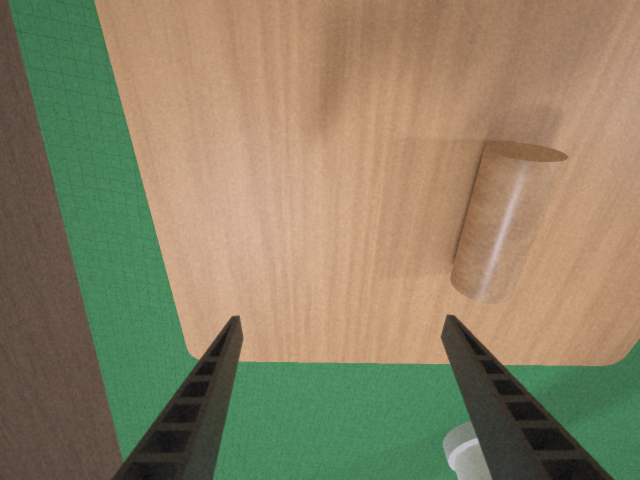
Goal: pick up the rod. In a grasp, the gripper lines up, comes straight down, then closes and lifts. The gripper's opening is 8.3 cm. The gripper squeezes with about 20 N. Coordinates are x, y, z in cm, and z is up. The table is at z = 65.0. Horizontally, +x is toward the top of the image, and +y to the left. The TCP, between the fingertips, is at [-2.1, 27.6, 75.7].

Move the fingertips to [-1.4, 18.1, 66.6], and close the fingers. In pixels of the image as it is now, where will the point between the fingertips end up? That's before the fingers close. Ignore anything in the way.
[482, 213]

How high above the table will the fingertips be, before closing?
1.6 cm

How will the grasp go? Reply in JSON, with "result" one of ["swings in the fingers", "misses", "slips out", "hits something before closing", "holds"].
{"result": "holds"}
